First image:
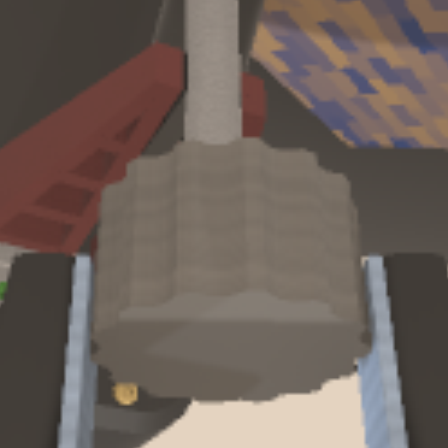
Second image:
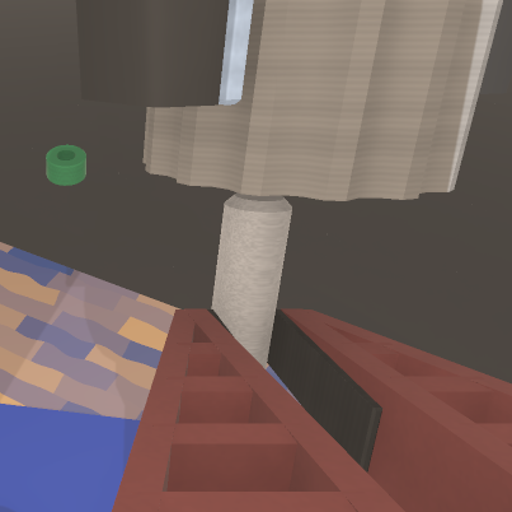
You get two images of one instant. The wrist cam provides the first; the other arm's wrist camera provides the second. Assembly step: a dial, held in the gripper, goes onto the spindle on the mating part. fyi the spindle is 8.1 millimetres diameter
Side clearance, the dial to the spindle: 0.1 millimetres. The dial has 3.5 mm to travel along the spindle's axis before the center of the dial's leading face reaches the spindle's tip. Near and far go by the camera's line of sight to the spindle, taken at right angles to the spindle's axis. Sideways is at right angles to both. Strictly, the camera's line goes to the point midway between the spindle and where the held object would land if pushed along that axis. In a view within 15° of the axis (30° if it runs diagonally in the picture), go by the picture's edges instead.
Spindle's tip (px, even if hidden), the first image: [213, 186]
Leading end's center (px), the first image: [226, 215]
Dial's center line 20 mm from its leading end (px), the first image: [229, 351]
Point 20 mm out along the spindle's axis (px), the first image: [215, 318]
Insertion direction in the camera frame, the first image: [0.00, -0.85, 0.52]
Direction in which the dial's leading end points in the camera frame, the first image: [0.00, -0.85, 0.52]
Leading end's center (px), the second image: [286, 169]
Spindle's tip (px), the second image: [259, 196]
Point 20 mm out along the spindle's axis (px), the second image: [284, 21]
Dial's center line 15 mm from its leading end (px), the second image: [307, 36]
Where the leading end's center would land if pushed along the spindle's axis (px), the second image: [282, 198]
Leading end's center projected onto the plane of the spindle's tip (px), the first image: [226, 194]
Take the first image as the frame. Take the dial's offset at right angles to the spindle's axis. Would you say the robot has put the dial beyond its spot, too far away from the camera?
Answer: Yes
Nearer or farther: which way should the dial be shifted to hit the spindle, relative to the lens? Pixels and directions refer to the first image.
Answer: Nearer
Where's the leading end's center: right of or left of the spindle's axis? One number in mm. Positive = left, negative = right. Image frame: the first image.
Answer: -2
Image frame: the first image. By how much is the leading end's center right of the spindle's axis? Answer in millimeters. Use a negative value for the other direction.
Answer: 2
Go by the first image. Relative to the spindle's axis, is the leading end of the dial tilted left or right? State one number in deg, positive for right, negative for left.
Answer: 0
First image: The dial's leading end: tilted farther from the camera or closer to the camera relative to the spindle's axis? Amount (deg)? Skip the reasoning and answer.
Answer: 0 deg
